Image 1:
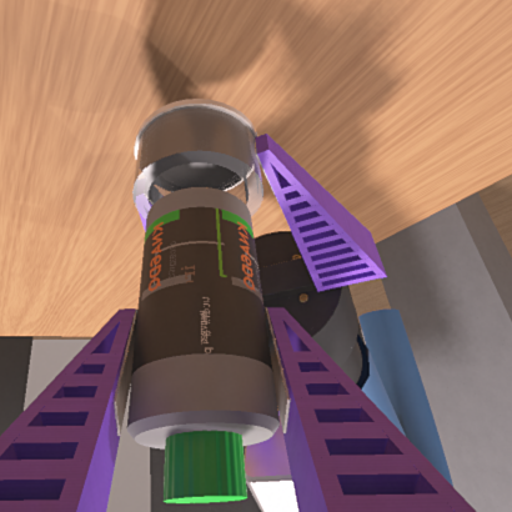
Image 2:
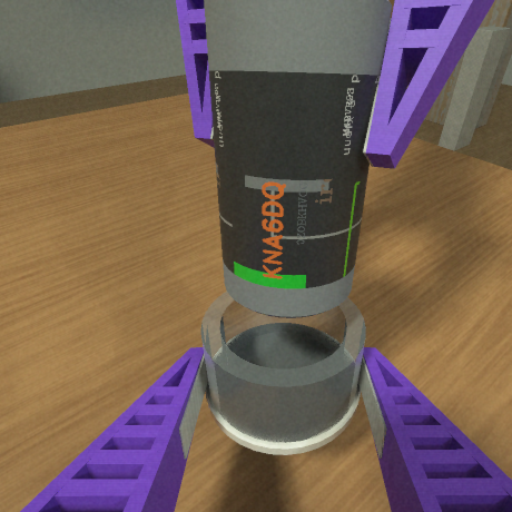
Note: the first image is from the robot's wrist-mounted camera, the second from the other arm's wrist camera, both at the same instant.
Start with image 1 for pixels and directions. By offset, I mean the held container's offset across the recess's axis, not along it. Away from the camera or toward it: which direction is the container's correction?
Away from the camera.
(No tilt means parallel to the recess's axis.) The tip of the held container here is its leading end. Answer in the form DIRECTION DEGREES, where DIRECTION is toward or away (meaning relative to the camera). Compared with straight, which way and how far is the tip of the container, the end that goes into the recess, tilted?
away 2
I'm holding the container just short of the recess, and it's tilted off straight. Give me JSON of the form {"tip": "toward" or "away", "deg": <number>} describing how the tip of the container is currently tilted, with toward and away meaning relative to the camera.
{"tip": "away", "deg": 2}
